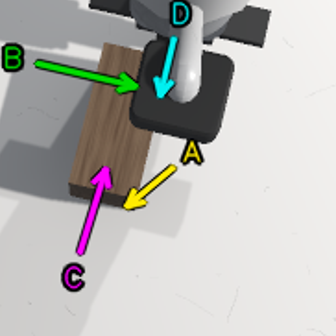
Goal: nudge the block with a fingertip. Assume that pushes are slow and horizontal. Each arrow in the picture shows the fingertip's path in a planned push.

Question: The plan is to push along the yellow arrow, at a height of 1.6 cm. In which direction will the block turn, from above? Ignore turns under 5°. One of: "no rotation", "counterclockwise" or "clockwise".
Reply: clockwise
